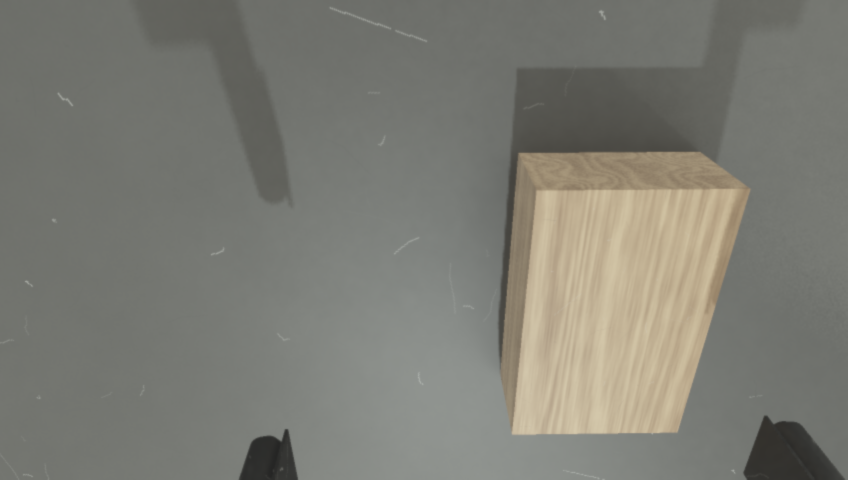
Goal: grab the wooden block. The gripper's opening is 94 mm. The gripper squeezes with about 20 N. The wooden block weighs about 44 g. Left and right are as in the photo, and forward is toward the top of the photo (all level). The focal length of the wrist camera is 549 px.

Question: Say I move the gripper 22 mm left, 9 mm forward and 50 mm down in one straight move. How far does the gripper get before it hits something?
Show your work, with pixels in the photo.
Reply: Path of the gripper's tip: (523, 451) to (417, 283)
Height above the table: 49 mm to -1 mm
After 30 mm, a finger hits the wooden block at (659, 316).
Answer: About 30 mm
